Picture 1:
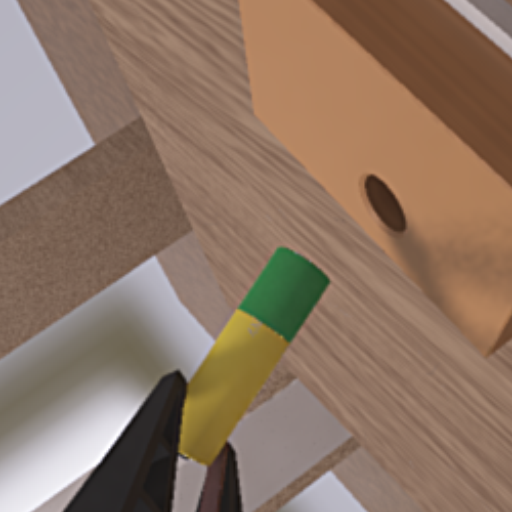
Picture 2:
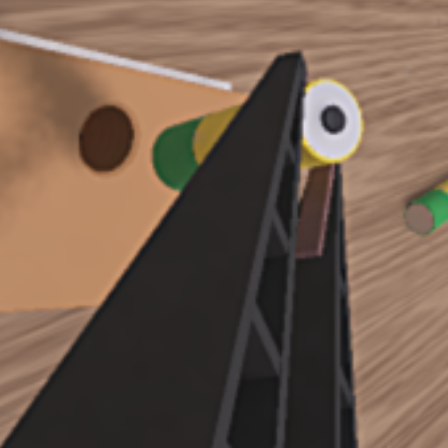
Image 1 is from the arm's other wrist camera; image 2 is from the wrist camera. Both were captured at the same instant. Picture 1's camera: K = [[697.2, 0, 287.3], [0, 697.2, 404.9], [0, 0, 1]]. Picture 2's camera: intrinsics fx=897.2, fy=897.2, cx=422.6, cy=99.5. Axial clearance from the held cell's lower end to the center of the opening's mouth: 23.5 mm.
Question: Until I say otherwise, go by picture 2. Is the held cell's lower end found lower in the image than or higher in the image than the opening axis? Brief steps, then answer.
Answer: Leading end at [182, 158], opening at [110, 139]
Gap along the axis ≈ 23.5 mm
Pushed straight in, it lands at [105, 143]
Its miss has a component of 4.8 px down in the image
Scale that way ≈ 4.54 px/mm
Offset = 4.8 / 4.54 = 1.1 mm
=> Lower

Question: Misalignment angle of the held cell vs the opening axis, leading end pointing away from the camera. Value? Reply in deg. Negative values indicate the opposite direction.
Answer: +18

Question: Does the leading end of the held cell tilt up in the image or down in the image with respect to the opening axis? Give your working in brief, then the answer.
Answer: Leading end at [182, 158]
50 mm back along its center line: [331, 120]
If it were straight, that would be at [382, 195]
The difference has a component of 63.0 px up in the image
At about 5.74 px/mm, that's 63.0 / 5.74 = 11.0 mm
Its tail end leans asin(11.0 / 50) = 13° that way, so its leading end points down in the image
=> Down

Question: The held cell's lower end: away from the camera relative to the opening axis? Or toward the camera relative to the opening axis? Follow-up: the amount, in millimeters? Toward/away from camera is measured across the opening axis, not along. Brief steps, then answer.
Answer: Picture 2: leading end at [182, 158], opening at [110, 139]
Picture 1: leading end at [305, 263], opening at [382, 206]
Let g be the gap along the axis, d the offset away from picture 2's camera, and s the offset downward in picture 2
s ≈ 1.1 mm
In picture 2 it looks 14.7 mm out along the axis: 0.66 g + 0.75 d = 14.7
In picture 1 it looks 0.6 mm across the axis (down is positive): -0.92 d - 0.4 s = 0.6
Solving: g = 23.6 mm, d = -1.1 mm
=> 1.1 mm toward
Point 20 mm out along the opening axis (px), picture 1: [314, 254]
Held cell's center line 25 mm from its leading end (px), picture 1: [243, 356]
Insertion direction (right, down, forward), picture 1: [0.79, -0.59, 0.16]
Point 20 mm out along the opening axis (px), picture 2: [174, 151]
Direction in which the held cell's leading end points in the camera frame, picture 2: [-0.69, 0.17, 0.70]
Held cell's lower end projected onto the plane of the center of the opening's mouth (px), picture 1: [385, 207]
